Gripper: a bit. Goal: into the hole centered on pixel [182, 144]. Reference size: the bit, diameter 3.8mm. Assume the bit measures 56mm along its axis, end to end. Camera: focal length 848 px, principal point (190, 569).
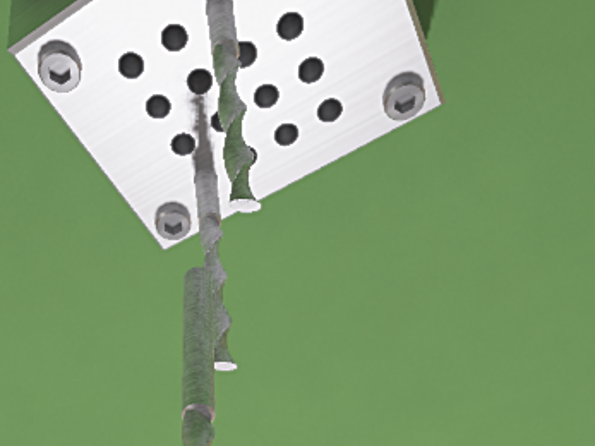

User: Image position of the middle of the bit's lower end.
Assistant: (197, 277)
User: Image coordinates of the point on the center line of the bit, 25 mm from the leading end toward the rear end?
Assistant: (198, 417)
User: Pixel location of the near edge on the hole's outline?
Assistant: (181, 132)
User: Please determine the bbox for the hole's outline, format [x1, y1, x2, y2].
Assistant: [170, 132, 195, 156]
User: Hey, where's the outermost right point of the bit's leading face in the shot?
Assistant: (212, 276)
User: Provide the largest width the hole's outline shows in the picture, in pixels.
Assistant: 26 px
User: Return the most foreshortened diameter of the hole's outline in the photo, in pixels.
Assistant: 24 px
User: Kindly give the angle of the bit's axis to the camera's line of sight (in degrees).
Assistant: 38 degrees
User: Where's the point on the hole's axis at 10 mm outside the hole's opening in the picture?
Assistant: (186, 184)
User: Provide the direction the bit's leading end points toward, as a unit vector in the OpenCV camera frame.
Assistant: [0.00, -0.83, 0.55]
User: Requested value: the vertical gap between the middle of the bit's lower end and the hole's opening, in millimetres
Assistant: 39.6 mm
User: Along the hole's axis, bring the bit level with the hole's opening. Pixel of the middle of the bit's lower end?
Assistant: (182, 95)
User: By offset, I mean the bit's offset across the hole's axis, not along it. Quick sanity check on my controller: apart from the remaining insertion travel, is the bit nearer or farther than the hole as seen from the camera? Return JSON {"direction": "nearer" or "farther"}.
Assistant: {"direction": "nearer"}
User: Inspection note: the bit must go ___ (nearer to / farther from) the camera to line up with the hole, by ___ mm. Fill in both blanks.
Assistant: Farther from, 8.1 mm
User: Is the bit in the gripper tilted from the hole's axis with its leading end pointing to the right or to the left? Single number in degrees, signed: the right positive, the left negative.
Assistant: 3
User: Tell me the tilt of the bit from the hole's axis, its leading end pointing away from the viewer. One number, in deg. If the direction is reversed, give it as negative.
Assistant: 5
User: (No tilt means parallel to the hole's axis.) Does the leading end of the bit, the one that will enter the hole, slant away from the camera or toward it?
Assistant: away
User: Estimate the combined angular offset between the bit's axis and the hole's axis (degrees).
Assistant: 5 degrees
